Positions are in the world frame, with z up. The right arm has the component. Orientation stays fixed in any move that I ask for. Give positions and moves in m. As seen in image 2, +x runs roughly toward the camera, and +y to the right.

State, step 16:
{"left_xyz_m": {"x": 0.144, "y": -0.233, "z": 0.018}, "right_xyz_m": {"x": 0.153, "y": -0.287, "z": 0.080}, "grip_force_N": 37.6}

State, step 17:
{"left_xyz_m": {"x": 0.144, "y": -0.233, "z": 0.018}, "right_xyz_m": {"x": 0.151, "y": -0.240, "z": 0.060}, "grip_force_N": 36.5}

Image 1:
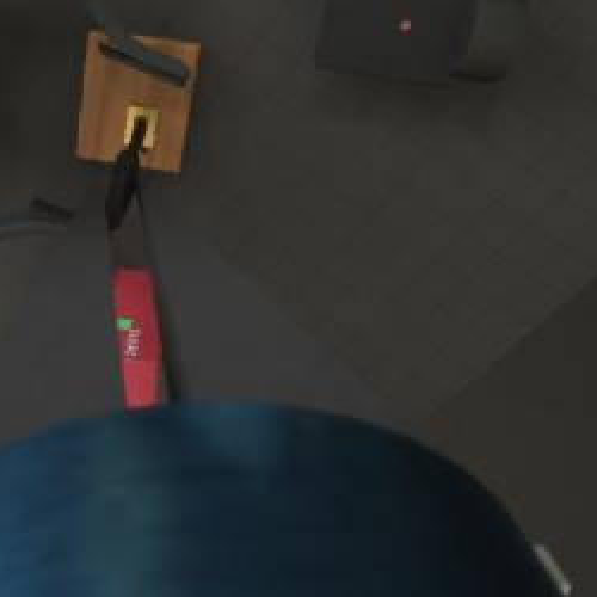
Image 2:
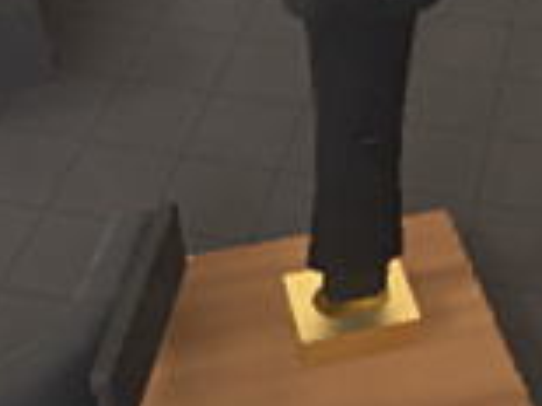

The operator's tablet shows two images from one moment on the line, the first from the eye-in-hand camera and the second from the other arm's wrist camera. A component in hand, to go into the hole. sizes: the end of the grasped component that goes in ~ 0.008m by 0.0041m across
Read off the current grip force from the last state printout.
36.5 N
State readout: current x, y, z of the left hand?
{"x": 0.144, "y": -0.233, "z": 0.018}
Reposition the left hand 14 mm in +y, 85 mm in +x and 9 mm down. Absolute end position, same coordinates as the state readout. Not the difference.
{"x": 0.229, "y": -0.219, "z": 0.009}
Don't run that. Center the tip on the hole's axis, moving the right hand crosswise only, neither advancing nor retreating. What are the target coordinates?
{"x": 0.151, "y": -0.240, "z": 0.060}
